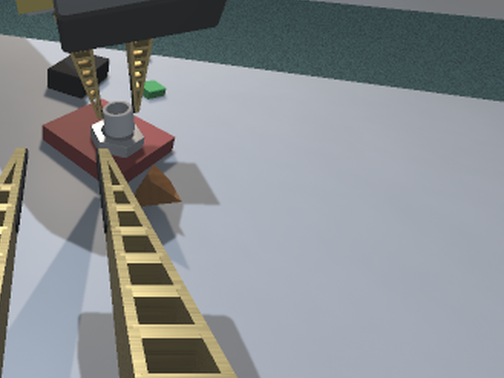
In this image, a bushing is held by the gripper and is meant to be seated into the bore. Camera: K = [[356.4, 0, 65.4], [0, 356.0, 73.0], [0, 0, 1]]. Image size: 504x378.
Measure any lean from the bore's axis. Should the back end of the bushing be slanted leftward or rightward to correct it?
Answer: It should be slanted rightward.
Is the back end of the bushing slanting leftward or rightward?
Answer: It slants leftward.
